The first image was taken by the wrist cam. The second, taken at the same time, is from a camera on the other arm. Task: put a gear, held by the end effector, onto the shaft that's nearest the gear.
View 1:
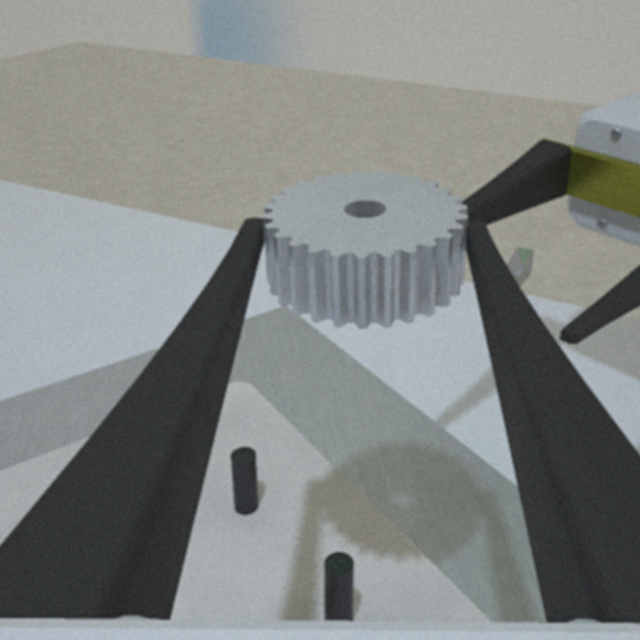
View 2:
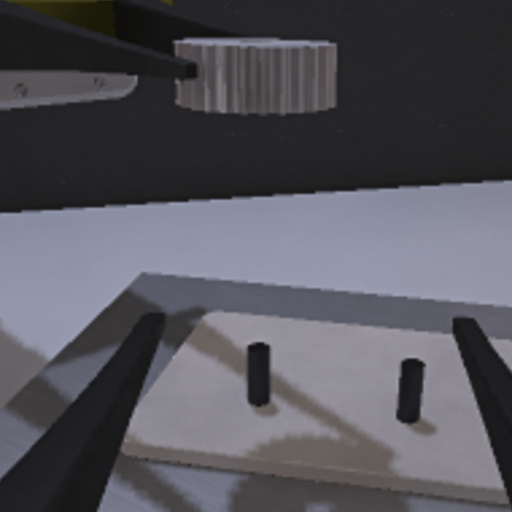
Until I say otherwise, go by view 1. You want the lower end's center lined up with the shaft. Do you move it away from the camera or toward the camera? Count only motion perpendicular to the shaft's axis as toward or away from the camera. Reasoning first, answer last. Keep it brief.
View 1: lower end at (365, 274), shaft at (338, 563)
View 2: lower end at (256, 103), shaft at (258, 347)
Let g be the gap along the axis, d the offset away from view 1's camera, and s the offset to the right in view 1
s ≈ 6.3 mm
In view 1 it looks 63.1 mm out along the axis: 0.68 g + 0.73 d - 0.01 s = 63.1
In view 2 it looks 72.4 mm out along the axis: 0.89 g - 0.35 d - 0.3 s = 72.4
Solving: g = 86.0 mm, d = 6.4 mm
Answer: toward
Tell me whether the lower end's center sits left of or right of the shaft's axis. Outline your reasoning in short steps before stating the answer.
Lower end at (365, 274), shaft at (338, 563)
Gap along the axis ≈ 85.9 mm
Pushed straight on, it lands at (361, 544)
Its miss has a component of 22.5 px right
Scale that way ≈ 3.59 px/mm
Offset = 22.5 / 3.59 = 6.3 mm
Answer: right
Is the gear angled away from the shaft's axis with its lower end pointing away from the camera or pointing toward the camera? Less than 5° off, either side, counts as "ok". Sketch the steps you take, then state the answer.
Lower end at (365, 274)
10 mm back along its center line: (365, 236)
If it were straight, that would be at (366, 236)
The difference has a component of 0.7 px toward the camera
At about 1.8 px/mm, that's 0.7 / 1.8 = 0.4 mm
Its back end leans asin(0.4 / 10) = 2° that way, so its lower end points away from the camera
Answer: ok
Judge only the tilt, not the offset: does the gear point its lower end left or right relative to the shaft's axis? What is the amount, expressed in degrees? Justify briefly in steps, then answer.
Lower end at (365, 274)
10 mm back along its center line: (365, 236)
If it were straight, that would be at (366, 236)
The difference has a component of 1.1 px left
At about 4.29 px/mm, that's 1.1 / 4.29 = 0.3 mm
Its back end leans asin(0.3 / 10) = 2° that way, so its lower end points right
Answer: right, 2°
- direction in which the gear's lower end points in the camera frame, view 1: [0.01, 0.90, 0.44]
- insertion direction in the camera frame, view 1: [-0.02, 0.92, 0.40]
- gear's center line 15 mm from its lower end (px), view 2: (256, 50)
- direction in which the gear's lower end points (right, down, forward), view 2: [-0.02, 0.93, 0.37]
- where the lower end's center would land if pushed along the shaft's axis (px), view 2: (257, 359)
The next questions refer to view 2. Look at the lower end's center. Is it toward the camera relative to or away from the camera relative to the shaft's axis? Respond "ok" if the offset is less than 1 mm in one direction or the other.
toward
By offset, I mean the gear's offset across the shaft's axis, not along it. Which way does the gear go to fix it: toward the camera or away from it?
Away from the camera, 9.1 mm.
